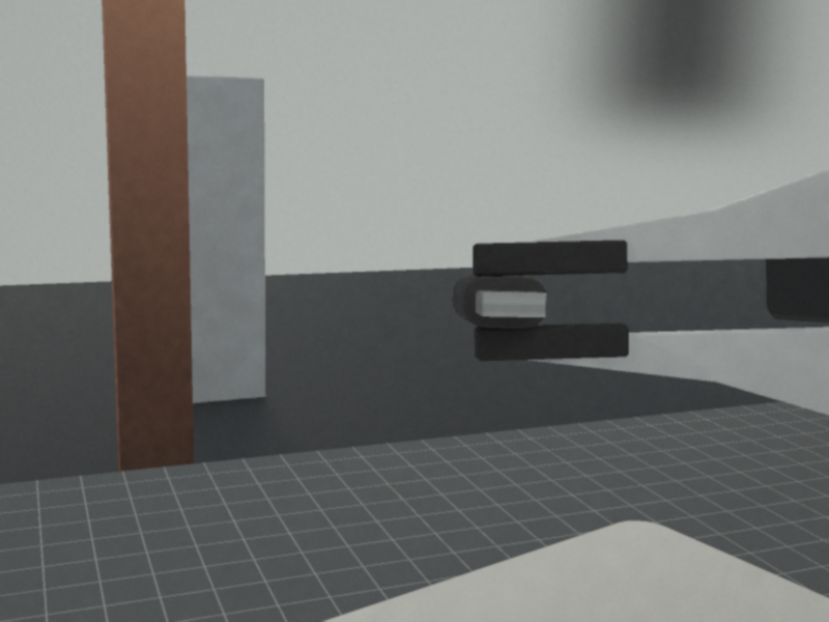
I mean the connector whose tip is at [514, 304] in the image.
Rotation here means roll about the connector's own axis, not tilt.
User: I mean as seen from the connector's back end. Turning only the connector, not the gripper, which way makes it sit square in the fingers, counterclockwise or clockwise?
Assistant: Clockwise
